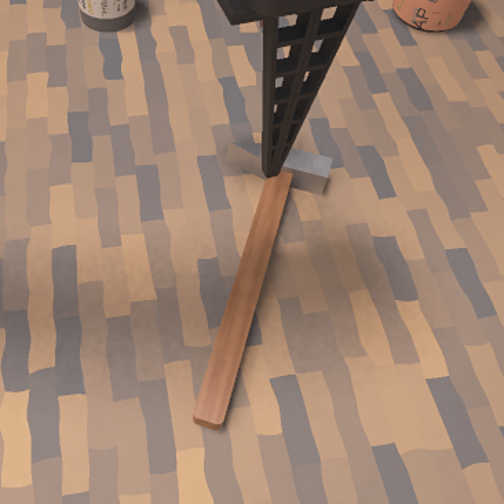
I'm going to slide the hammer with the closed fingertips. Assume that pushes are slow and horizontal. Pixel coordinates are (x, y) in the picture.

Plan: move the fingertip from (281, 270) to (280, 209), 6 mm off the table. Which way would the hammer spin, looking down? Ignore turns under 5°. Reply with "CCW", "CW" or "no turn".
CW
